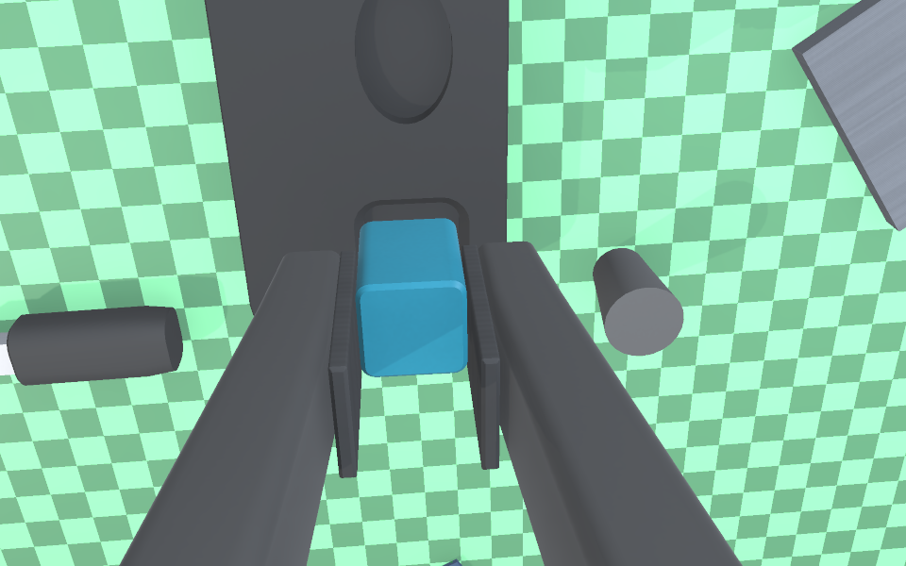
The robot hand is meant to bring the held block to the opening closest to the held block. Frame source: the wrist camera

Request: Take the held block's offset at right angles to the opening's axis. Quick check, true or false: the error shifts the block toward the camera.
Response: True
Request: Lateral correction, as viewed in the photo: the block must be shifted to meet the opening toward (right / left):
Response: Right
